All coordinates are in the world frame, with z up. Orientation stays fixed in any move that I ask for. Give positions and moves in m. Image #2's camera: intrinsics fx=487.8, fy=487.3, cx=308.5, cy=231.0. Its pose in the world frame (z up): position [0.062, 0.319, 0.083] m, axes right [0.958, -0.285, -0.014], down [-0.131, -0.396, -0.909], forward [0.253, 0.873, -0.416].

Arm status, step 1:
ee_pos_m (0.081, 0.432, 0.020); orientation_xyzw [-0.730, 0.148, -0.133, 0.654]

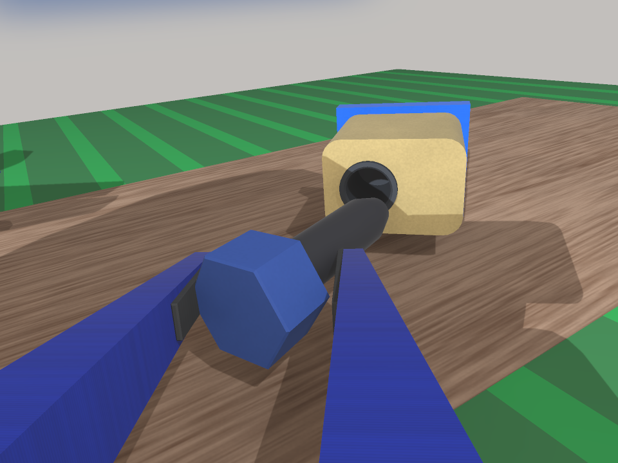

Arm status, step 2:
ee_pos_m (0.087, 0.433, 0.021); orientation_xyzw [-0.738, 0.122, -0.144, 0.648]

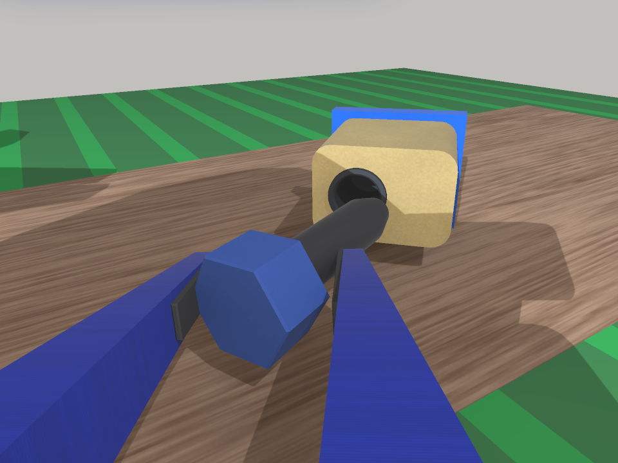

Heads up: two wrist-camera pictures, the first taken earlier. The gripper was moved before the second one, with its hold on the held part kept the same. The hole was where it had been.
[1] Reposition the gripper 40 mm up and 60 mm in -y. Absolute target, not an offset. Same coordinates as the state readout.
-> (0.087, 0.373, 0.061)
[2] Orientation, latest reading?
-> [-0.738, 0.122, -0.144, 0.648]
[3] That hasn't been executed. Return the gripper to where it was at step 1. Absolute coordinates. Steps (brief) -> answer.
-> Now at (0.087, 0.433, 0.021)
Move by (-0.006, -0.001, -0.001)
x: 0.087 - 0.006 = 0.081
y: 0.433 - 0.001 = 0.432
z: 0.021 - 0.001 = 0.020
Answer: (0.081, 0.432, 0.020)
